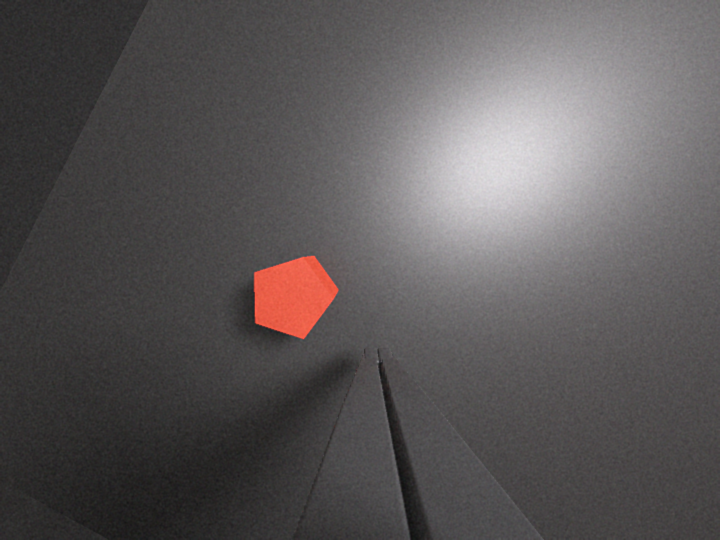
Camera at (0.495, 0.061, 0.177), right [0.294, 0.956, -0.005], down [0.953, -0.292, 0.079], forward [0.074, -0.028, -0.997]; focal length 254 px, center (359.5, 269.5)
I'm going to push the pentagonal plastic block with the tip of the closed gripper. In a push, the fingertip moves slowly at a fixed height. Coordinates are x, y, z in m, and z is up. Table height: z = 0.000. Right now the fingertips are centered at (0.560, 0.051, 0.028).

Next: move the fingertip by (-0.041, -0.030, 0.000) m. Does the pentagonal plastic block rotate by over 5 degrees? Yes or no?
No
